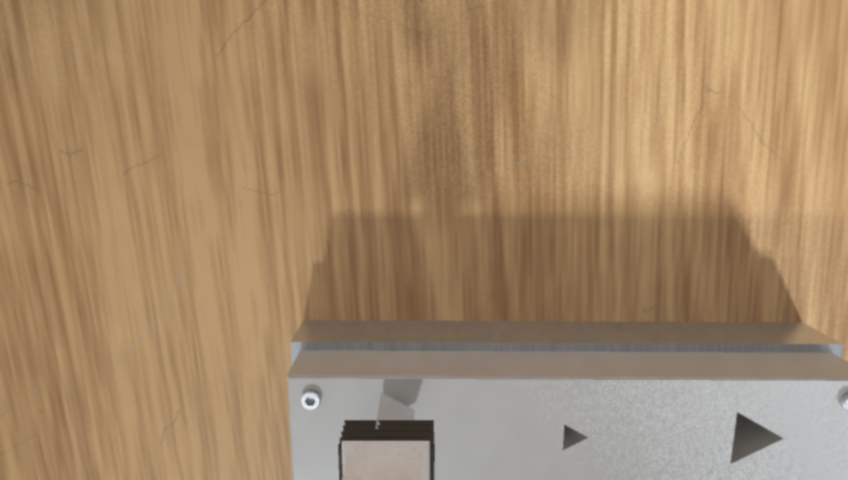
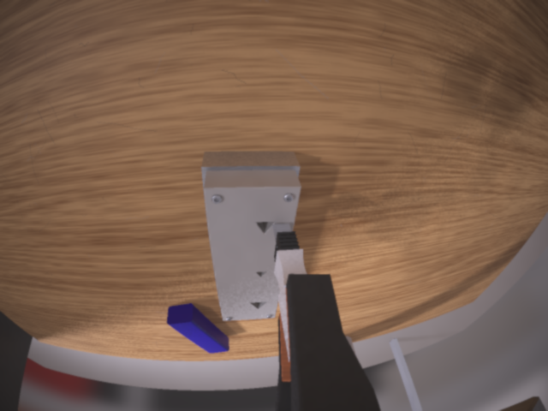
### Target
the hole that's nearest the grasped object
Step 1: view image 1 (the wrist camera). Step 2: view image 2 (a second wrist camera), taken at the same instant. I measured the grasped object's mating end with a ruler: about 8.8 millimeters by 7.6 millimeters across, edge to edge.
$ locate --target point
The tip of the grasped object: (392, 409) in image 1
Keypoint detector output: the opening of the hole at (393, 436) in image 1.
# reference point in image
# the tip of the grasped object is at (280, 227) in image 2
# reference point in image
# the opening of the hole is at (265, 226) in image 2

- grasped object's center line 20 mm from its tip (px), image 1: (387, 460)
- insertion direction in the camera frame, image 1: [0.00, -0.21, 0.98]
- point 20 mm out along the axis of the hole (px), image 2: (270, 257)
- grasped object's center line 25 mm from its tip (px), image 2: (289, 266)
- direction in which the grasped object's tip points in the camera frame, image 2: [-0.14, -0.64, 0.76]
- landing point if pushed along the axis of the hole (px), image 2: (279, 225)
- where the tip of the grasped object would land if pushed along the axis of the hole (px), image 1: (392, 407)

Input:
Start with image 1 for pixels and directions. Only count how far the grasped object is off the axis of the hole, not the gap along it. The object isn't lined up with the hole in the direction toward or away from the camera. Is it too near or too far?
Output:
Too near

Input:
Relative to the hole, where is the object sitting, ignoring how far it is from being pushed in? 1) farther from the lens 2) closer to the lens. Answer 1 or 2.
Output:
2

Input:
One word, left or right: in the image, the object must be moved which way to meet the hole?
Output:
right

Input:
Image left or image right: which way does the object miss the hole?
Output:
Image left
